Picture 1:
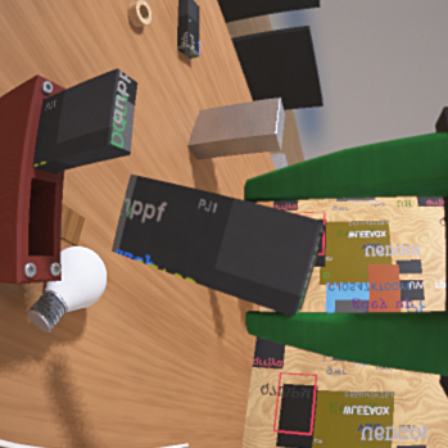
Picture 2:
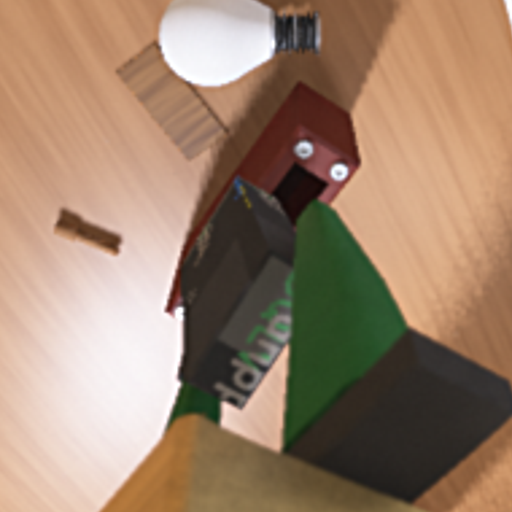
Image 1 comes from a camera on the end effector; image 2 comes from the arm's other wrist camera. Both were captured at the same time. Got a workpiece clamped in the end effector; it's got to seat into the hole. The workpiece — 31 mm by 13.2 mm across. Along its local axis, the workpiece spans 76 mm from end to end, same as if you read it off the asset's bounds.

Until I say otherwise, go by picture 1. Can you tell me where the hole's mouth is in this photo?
[41, 217]
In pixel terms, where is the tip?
[129, 214]
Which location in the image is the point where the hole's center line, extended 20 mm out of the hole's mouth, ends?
[71, 213]
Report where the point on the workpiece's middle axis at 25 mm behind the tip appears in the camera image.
[179, 229]
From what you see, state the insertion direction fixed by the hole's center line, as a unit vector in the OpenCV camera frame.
[-0.96, 0.02, 0.27]
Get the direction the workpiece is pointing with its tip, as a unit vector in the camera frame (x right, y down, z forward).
[-0.93, -0.27, 0.26]
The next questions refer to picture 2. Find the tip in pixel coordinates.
[227, 231]
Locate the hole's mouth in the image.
[285, 208]
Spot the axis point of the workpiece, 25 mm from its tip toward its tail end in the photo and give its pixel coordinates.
[234, 256]
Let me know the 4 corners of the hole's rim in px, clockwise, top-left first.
[294, 161], [330, 183], [276, 252], [242, 232]
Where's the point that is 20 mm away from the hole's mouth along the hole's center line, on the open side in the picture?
[284, 237]
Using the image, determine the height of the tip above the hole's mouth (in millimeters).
35
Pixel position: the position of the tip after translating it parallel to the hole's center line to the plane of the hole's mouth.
[236, 181]
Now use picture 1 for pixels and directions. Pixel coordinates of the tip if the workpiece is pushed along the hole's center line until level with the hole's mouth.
[73, 219]
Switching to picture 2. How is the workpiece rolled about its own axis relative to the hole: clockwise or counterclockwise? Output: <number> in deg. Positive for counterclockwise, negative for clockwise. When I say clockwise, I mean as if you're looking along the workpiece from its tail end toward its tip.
0
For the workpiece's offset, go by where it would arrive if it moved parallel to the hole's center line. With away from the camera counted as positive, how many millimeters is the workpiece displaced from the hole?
-8 mm
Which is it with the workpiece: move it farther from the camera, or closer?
Move it farther from the camera, 8 mm.
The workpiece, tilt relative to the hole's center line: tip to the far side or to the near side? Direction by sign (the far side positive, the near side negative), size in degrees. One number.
+15
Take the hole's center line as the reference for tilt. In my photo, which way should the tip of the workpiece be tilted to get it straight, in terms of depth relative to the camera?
Toward the camera
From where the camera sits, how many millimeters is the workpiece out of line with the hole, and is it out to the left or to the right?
17 mm, to the left
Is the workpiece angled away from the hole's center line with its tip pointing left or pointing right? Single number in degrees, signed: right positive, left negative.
-8
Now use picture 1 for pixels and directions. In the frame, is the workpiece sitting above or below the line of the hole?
Below
